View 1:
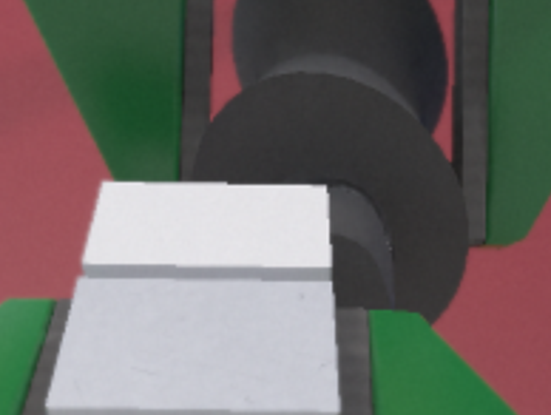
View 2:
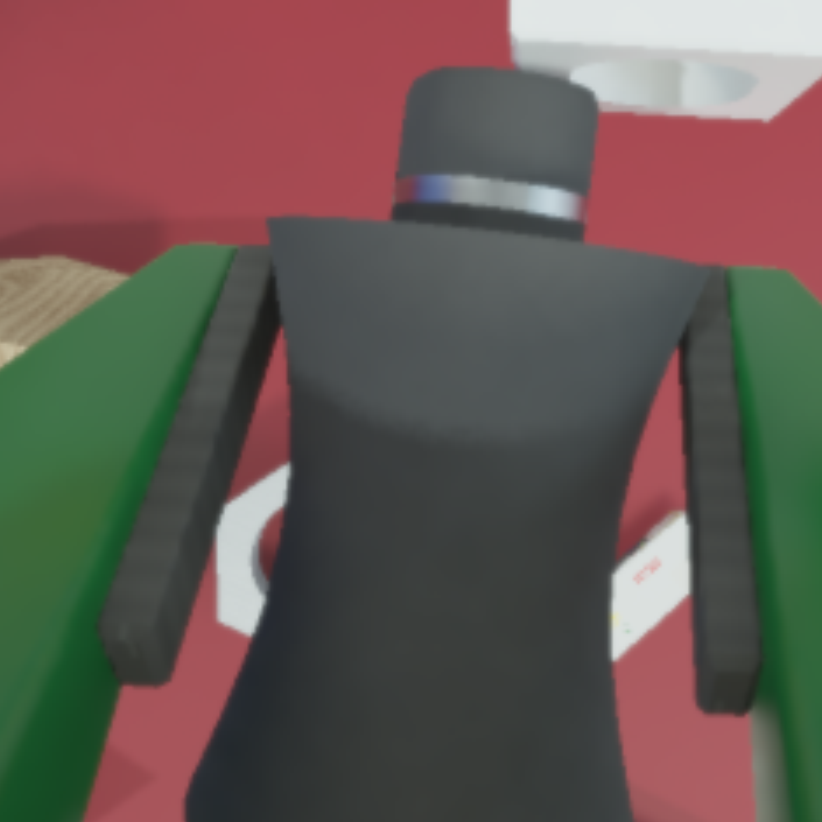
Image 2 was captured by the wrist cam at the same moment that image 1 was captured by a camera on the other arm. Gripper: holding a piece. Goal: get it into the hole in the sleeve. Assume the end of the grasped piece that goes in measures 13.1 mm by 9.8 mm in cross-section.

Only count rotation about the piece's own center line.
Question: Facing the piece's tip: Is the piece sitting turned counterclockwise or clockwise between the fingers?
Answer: counterclockwise

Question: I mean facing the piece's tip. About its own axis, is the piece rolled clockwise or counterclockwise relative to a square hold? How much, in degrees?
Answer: counterclockwise, 22°

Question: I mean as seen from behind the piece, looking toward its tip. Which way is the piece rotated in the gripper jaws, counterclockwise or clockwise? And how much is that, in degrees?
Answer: clockwise, 22°

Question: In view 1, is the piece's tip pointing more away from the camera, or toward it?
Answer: toward
